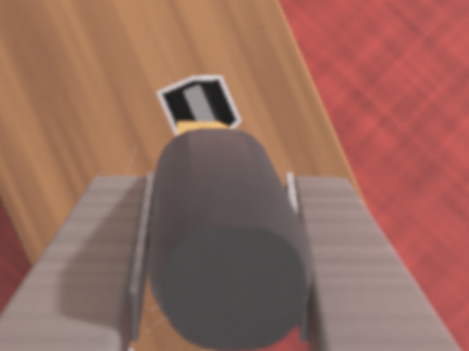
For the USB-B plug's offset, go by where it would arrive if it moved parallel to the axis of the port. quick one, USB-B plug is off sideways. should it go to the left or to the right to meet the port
to the left
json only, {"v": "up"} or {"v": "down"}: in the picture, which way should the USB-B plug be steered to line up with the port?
{"v": "up"}
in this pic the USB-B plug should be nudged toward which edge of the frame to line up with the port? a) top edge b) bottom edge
a
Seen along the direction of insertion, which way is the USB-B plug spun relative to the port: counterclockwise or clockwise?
It's spun clockwise.
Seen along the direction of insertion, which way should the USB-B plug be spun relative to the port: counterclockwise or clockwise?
It should be spun counterclockwise.
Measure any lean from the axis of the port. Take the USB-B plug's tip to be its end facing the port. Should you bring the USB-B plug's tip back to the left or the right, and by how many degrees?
The right, 2°
